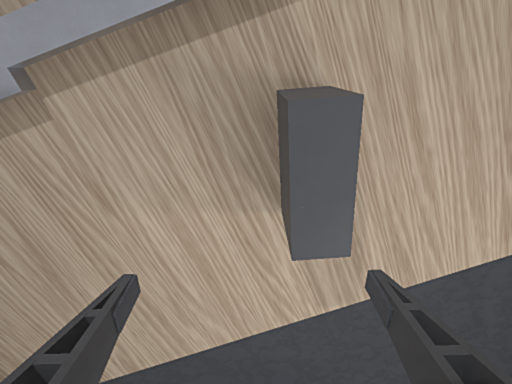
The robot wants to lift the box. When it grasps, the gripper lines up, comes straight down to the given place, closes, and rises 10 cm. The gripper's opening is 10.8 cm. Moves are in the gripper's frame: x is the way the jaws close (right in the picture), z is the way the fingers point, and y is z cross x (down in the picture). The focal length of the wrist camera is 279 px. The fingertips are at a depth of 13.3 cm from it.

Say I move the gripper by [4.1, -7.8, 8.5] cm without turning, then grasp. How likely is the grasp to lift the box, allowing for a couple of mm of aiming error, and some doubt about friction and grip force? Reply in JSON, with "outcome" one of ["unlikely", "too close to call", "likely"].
{"outcome": "likely"}
